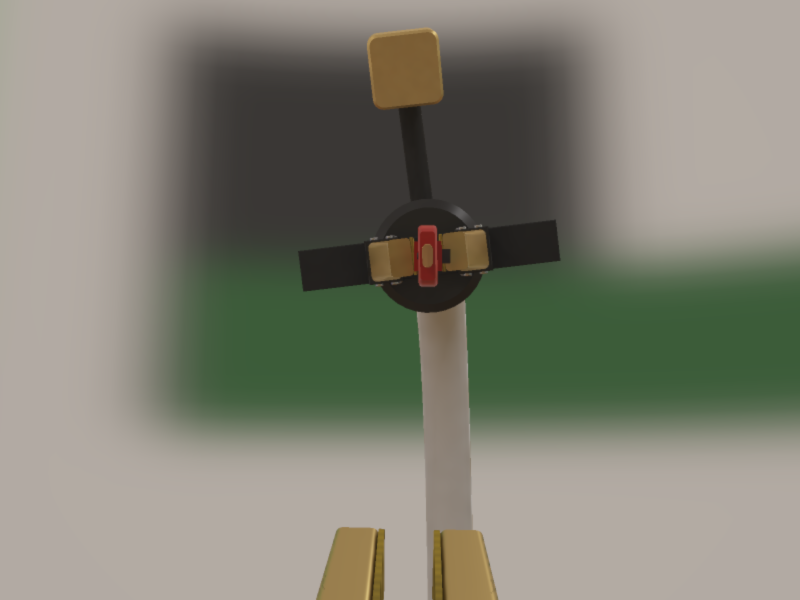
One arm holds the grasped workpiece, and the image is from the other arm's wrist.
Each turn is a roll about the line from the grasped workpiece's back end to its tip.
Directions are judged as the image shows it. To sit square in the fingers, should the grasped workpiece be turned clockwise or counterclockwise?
Counterclockwise

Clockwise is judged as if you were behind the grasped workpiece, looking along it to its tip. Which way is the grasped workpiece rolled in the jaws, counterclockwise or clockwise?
Counterclockwise
